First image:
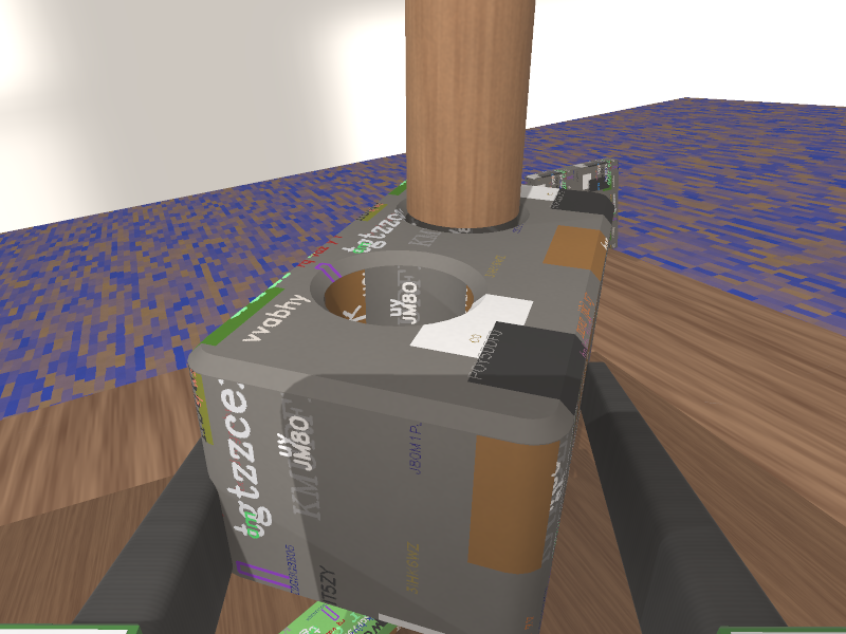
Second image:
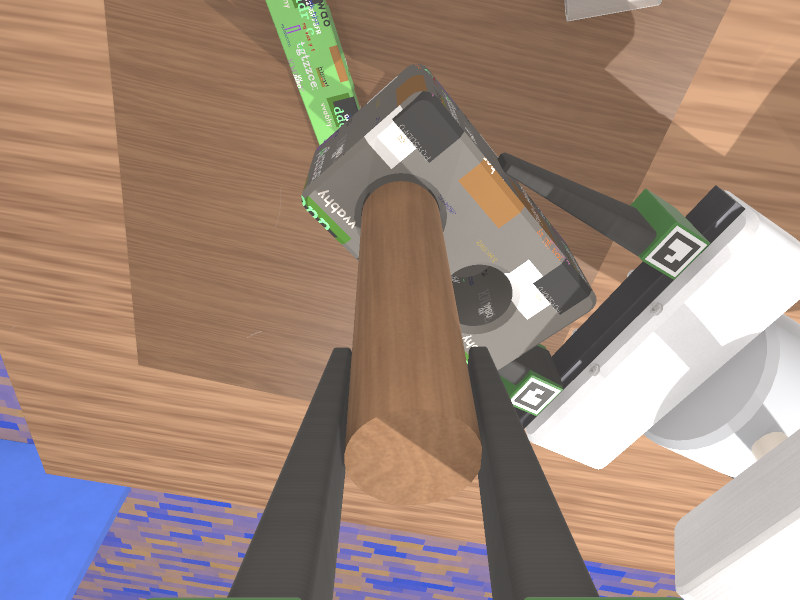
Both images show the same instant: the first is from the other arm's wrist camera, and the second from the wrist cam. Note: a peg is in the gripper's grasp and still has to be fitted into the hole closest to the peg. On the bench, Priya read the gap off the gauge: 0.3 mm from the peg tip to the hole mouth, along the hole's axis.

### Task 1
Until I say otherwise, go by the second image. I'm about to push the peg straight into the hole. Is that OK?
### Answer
Yes. It's lined up and straight, so slide it straight in.
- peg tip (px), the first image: (462, 208)
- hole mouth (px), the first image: (462, 210)
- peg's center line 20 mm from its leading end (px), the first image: (466, 108)
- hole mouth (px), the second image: (400, 217)
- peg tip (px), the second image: (400, 217)
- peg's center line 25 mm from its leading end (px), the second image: (402, 258)
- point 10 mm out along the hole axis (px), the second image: (401, 232)
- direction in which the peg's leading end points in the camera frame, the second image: [-0.02, -0.54, 0.84]
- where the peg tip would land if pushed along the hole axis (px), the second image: (400, 217)
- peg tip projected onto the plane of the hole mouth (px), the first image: (462, 209)

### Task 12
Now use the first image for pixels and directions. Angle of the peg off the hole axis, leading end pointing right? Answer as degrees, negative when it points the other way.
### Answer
1
